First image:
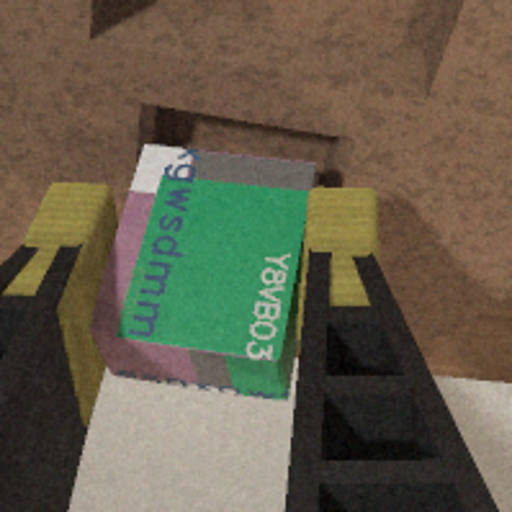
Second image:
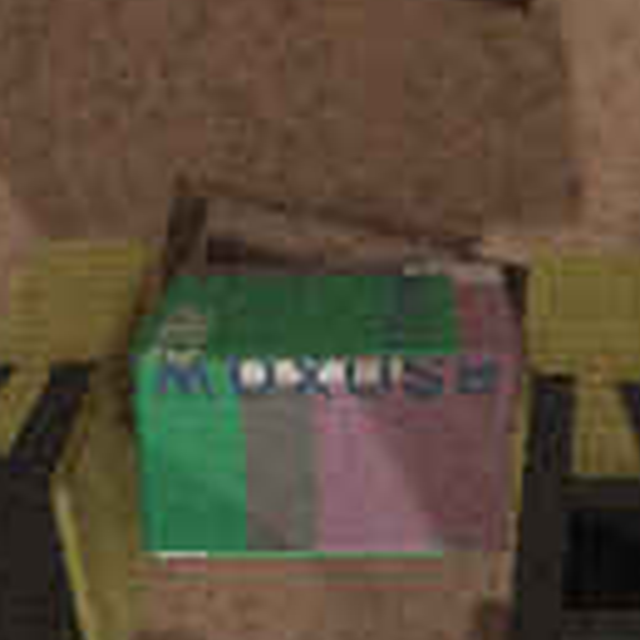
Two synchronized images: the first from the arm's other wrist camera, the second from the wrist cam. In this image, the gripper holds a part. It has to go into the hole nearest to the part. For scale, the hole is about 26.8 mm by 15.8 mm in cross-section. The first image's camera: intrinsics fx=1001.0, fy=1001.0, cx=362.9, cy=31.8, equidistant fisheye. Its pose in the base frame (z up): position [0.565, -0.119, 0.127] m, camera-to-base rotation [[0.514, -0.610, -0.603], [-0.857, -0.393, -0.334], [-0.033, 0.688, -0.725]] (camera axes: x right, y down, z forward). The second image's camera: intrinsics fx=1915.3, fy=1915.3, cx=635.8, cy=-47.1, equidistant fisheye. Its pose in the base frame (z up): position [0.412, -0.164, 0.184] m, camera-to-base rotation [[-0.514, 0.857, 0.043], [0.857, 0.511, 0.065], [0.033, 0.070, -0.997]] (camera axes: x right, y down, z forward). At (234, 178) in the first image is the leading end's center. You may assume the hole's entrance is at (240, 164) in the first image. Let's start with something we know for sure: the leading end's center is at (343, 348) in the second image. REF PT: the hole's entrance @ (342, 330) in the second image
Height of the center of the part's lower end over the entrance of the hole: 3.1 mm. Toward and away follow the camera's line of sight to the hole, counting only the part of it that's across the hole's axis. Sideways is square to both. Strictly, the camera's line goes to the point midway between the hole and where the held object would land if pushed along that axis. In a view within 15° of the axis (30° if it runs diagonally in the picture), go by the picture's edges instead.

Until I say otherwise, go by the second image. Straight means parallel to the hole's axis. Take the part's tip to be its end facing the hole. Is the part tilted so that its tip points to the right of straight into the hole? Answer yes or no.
no
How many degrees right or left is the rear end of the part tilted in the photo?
3° right.
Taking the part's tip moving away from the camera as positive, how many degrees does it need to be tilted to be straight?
-4°
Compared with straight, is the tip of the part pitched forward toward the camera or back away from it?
The tip is pitched back away from the camera.
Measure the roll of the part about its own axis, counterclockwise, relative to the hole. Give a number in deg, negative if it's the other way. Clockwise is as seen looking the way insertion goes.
12
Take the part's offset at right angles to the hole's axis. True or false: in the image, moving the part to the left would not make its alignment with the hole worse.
True
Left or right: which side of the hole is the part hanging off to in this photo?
right
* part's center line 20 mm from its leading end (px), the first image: (205, 299)
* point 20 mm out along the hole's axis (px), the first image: (223, 279)
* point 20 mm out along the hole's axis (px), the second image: (309, 405)
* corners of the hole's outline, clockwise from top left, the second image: (197, 201), (525, 272), (487, 455), (165, 384)
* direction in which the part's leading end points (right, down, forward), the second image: [-0.12, -0.02, 0.99]
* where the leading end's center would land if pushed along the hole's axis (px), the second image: (347, 337)
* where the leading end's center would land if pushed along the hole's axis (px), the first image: (237, 162)
